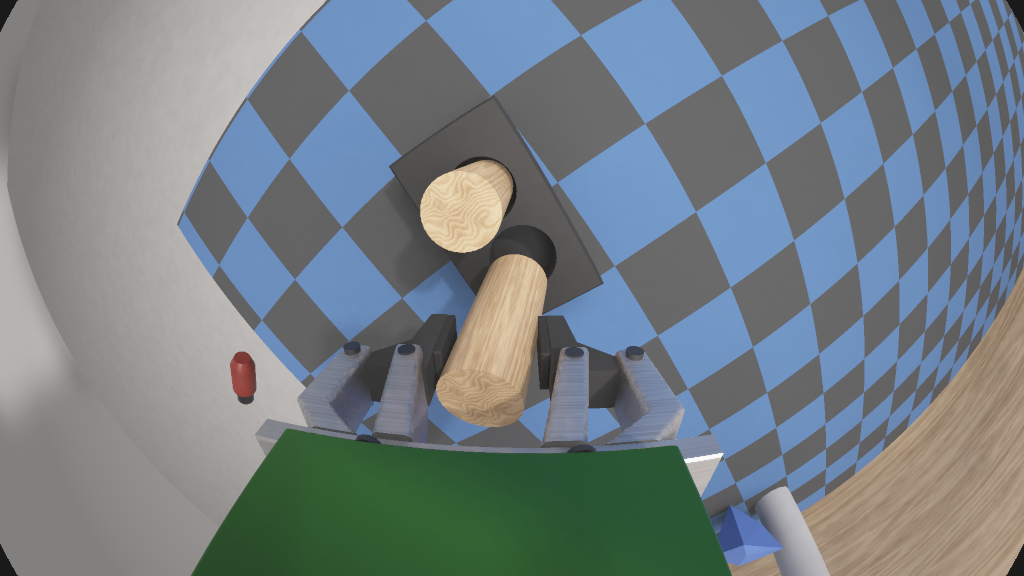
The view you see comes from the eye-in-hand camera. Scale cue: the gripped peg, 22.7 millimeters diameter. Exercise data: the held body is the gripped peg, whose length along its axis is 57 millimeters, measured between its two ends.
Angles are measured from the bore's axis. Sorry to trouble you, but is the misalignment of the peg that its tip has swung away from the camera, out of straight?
No
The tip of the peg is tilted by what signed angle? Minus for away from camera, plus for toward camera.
+10°
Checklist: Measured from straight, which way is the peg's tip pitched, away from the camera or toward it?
The tip is pitched 10° toward the camera.
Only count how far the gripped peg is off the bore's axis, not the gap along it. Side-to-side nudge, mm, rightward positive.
1 mm
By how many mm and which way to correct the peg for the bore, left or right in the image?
1 mm right
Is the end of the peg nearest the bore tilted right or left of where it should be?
right
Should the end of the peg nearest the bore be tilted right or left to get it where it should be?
left
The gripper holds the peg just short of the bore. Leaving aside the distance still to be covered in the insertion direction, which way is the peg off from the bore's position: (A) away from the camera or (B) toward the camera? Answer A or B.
A
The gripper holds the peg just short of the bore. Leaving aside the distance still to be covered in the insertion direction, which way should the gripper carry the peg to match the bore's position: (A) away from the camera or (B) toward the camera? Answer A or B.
B
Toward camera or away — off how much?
5 mm away from the camera.
